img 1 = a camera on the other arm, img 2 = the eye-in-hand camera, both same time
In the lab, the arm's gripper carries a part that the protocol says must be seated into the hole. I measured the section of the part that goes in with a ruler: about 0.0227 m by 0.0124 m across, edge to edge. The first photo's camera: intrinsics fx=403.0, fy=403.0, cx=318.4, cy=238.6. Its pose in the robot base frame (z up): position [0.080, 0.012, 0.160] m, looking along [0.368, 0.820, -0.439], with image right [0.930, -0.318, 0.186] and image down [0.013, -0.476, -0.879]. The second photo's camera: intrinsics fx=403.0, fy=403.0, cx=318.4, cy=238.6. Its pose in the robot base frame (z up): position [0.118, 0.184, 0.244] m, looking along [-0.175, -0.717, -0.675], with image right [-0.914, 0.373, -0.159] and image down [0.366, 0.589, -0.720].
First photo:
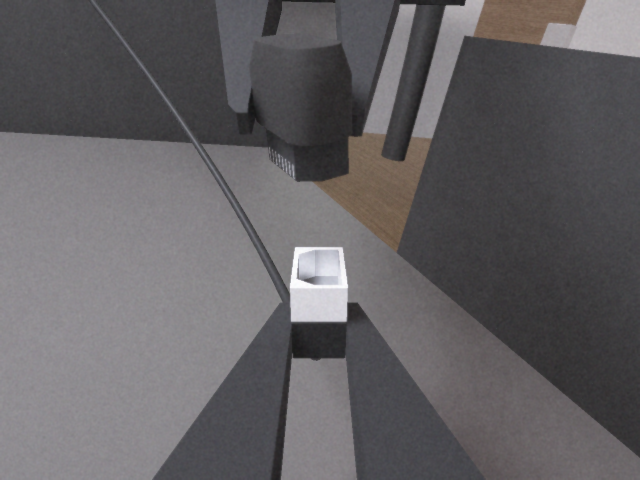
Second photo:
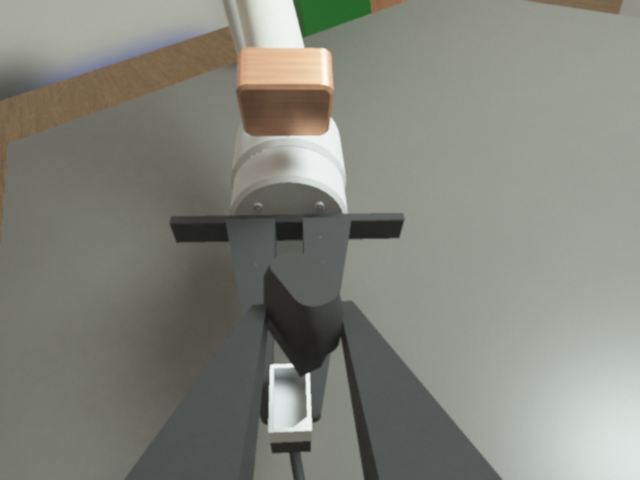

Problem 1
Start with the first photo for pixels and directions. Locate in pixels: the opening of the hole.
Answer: (318, 265)

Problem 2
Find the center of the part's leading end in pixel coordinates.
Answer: (304, 164)

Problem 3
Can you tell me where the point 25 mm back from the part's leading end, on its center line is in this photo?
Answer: (296, 59)

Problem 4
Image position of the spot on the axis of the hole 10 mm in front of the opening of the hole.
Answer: (318, 234)

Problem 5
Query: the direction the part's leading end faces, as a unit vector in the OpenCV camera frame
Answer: [0.05, 0.83, 0.55]

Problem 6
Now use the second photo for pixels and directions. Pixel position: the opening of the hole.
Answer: (289, 395)

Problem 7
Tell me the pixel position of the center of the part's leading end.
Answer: (299, 343)

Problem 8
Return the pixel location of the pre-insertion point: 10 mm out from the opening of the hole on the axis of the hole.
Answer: (289, 383)

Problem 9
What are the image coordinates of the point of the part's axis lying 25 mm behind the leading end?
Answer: (302, 286)

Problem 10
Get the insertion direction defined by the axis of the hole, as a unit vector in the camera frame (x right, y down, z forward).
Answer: [-0.03, 0.70, 0.71]

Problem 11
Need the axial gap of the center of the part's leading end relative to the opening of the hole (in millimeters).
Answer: 30.9 mm

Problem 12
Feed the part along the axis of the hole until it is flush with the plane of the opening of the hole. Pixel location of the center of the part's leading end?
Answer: (299, 385)

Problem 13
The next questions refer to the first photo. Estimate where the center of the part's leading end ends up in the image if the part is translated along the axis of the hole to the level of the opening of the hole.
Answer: (305, 271)

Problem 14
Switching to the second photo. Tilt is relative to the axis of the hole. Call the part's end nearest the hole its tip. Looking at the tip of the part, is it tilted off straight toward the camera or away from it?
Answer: Toward

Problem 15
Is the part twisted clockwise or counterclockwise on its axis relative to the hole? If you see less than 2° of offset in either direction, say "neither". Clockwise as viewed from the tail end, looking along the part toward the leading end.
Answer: Counterclockwise

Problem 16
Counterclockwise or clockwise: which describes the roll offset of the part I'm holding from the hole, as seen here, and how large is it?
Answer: Counterclockwise, 29°.

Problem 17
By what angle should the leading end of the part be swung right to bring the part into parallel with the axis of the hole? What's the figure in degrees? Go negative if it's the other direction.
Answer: 3

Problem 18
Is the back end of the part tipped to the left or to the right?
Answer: right

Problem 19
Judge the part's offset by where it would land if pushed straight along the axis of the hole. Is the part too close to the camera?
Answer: No.

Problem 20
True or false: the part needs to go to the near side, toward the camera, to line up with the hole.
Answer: True

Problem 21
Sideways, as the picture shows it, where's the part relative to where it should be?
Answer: Too far right

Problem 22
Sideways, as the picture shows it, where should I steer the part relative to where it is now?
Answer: Further left

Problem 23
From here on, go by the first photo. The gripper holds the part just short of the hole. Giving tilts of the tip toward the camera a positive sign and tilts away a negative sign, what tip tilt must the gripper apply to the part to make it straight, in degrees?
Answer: +10°

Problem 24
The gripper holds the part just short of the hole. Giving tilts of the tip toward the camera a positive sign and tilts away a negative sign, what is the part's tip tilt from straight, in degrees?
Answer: -10°

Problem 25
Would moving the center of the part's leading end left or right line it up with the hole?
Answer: Right
